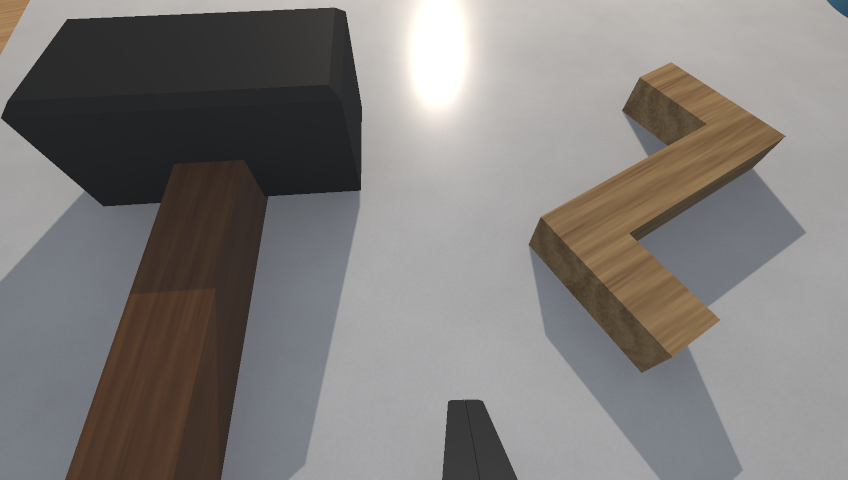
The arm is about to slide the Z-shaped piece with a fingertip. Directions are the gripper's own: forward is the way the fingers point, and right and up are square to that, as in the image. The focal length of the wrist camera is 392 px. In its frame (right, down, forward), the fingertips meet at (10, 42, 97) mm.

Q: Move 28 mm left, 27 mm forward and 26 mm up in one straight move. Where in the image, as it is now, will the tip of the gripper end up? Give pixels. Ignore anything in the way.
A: (362, 276)

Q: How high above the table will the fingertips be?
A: 11 mm

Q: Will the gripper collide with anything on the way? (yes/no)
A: no

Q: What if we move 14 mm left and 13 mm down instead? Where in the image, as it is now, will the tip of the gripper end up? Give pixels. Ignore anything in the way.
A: (409, 454)

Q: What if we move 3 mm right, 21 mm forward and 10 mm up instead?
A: (468, 331)
